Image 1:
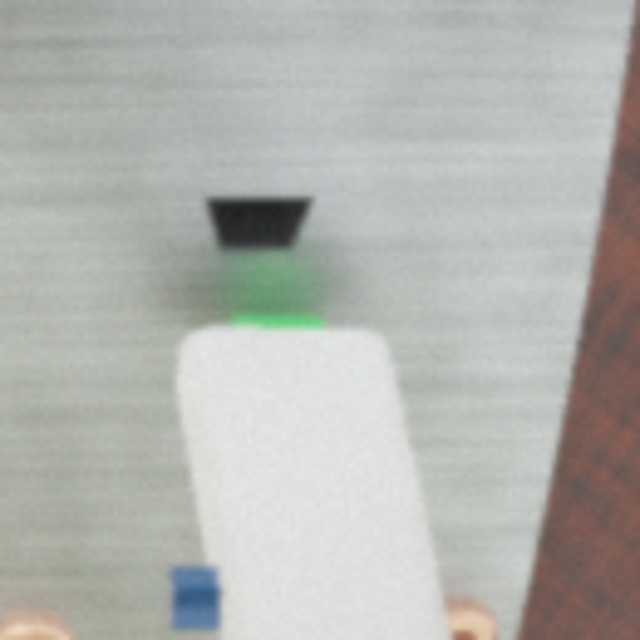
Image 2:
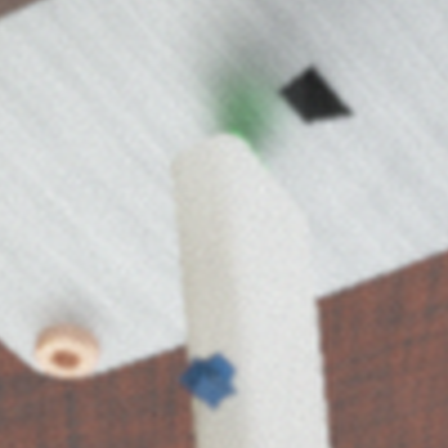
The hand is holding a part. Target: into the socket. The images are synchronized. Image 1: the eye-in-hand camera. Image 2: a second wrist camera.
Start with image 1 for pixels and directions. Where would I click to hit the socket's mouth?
(258, 225)

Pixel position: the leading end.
(275, 335)

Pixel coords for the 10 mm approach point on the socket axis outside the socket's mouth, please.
(275, 309)

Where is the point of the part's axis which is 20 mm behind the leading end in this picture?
(307, 492)

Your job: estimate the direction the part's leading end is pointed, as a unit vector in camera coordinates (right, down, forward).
[0.03, -0.48, 0.88]

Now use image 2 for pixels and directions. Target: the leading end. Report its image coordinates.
(235, 153)

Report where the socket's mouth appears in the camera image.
(312, 99)

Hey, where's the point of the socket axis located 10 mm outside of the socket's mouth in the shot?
(313, 187)

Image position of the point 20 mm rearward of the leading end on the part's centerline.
(251, 321)

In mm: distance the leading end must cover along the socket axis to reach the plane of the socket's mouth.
0.7 mm

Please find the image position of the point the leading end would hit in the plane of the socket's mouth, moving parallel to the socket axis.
(235, 147)

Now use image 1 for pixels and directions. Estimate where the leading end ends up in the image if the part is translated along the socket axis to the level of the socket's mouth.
(274, 329)

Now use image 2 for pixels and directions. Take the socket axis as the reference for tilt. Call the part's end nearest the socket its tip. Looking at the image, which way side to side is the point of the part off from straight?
Left

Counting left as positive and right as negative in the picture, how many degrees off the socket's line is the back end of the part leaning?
-5°

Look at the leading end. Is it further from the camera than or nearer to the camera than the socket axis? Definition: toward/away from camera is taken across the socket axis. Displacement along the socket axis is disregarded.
further

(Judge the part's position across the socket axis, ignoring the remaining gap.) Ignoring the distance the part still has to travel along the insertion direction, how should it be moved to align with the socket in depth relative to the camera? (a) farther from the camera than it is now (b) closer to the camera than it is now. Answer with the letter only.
b

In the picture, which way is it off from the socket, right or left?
left

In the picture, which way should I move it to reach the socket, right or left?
right

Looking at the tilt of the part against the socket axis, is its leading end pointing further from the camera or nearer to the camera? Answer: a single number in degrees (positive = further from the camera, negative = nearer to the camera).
5

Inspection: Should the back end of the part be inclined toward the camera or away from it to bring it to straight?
The back end should be inclined 5° away from the camera.
